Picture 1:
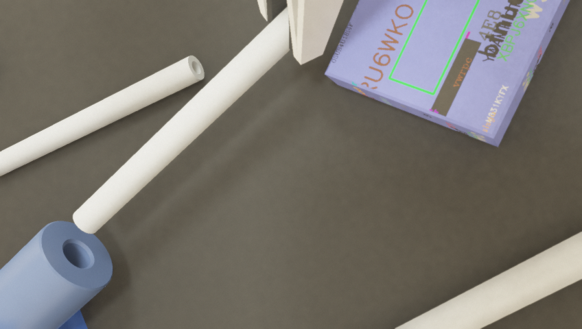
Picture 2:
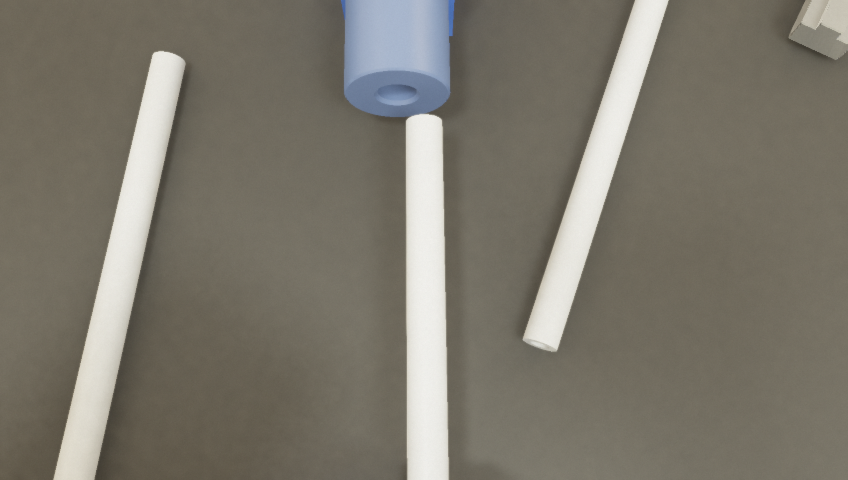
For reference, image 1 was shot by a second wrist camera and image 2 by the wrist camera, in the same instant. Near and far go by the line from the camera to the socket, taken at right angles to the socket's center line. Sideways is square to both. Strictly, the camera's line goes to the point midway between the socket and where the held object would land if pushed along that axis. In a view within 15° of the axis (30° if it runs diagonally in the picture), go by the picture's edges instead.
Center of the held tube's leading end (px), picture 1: (85, 222)
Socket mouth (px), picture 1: (78, 253)
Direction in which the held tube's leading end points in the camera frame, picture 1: [-0.73, 0.63, 0.25]
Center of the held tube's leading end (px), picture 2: (424, 122)
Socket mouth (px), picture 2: (397, 95)
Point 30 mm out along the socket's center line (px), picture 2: (397, 242)
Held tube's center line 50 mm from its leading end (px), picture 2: (426, 383)
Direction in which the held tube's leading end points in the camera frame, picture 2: [-0.01, -0.96, 0.27]
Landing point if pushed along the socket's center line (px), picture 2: (423, 94)
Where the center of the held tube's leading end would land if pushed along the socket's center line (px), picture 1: (70, 236)

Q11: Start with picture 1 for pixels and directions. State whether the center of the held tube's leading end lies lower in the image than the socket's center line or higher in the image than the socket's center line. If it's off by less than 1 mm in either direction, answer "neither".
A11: Higher

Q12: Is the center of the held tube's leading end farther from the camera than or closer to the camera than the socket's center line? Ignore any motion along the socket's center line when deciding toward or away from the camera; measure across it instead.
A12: Farther

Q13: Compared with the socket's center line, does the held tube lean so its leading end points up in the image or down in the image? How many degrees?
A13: 0.0°

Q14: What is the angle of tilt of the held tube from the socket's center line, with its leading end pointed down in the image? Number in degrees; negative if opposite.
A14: 0.0

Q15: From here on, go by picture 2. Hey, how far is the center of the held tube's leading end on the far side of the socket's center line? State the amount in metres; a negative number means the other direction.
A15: 0.000
